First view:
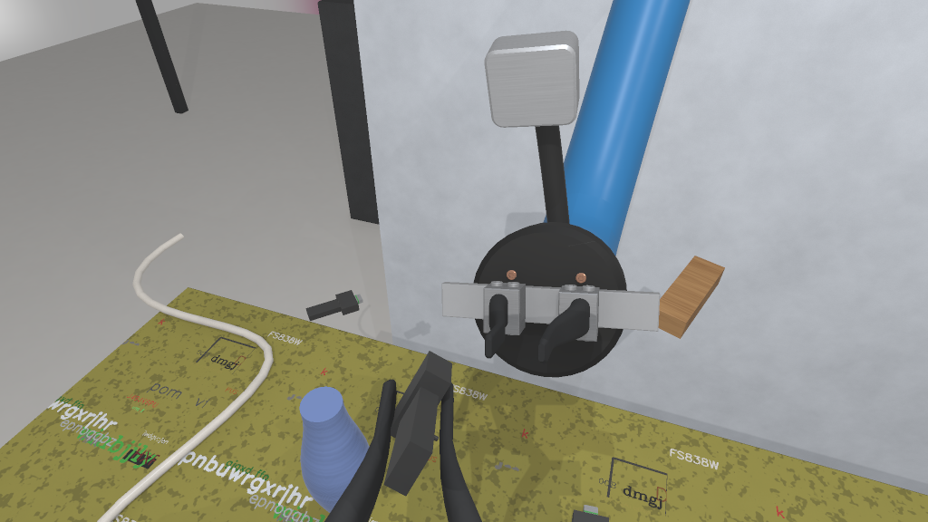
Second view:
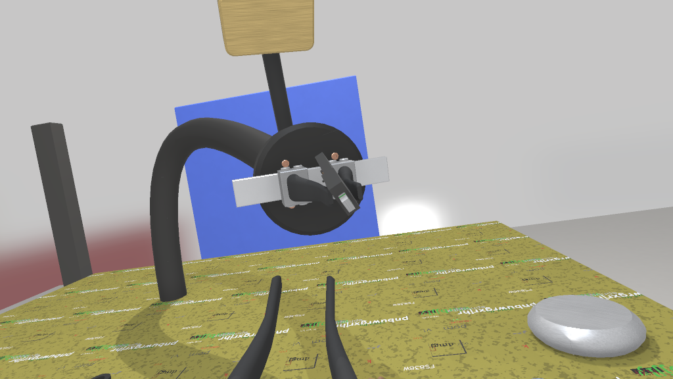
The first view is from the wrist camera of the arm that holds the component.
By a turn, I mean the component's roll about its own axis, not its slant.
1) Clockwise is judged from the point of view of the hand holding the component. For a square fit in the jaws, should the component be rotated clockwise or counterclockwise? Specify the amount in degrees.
29 degrees counterclockwise
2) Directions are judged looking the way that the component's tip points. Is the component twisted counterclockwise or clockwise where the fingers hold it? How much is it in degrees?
29 degrees clockwise
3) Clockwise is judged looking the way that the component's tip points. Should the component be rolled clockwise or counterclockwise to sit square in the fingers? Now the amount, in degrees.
29 degrees counterclockwise
